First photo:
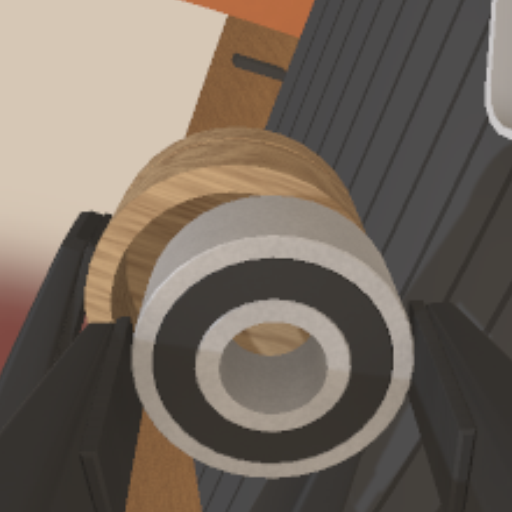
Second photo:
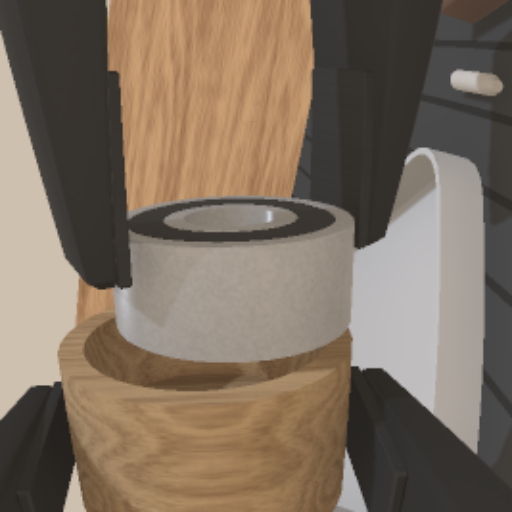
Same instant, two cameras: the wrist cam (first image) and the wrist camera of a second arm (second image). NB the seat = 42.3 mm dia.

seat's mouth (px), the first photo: [234, 312]
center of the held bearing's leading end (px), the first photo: [270, 314]
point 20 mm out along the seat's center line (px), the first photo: [231, 372]
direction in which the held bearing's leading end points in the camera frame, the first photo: [-0.03, -0.40, 0.92]
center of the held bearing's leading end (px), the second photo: [233, 312]
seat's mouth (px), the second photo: [204, 335]
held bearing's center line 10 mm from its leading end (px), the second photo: [231, 257]
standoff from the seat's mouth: 2.9 mm
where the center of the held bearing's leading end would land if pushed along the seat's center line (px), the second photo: [234, 327]
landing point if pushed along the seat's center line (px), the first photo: [270, 307]
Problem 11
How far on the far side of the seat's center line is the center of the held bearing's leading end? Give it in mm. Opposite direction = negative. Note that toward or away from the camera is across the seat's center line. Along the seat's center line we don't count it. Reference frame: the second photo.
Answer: 3.1
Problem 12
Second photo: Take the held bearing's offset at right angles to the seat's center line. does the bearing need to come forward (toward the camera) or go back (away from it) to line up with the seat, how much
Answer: forward, 3.1 mm
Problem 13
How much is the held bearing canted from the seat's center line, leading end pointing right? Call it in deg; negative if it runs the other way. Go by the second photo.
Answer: -0.4
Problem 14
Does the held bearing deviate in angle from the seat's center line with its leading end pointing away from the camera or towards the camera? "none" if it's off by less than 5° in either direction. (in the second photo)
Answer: none
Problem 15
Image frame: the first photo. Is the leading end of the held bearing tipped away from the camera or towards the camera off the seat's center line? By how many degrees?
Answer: 1.1° towards
